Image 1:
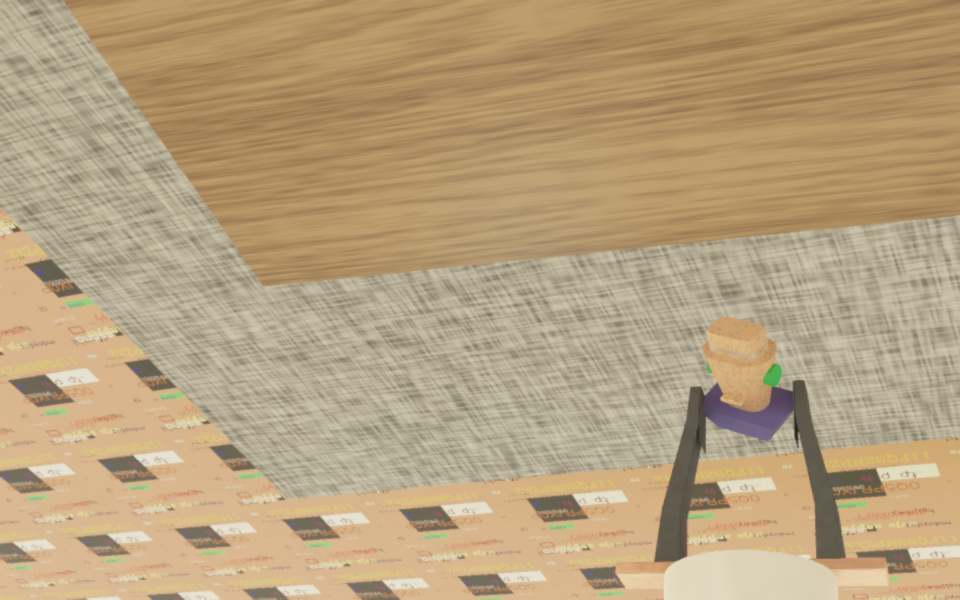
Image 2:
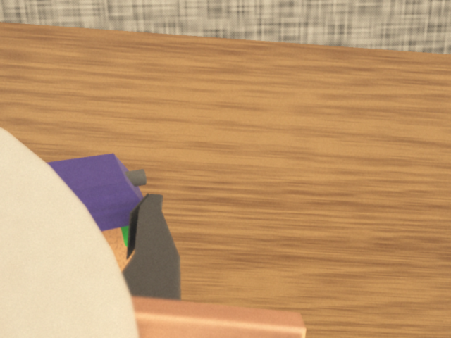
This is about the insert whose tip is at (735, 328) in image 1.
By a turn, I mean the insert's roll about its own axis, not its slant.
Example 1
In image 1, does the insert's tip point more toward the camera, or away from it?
toward

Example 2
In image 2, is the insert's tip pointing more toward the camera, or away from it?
away

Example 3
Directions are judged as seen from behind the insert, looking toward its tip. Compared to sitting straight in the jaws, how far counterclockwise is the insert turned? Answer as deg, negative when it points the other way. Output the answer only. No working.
27

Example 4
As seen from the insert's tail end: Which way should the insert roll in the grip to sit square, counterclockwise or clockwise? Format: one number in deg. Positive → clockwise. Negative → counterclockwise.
27
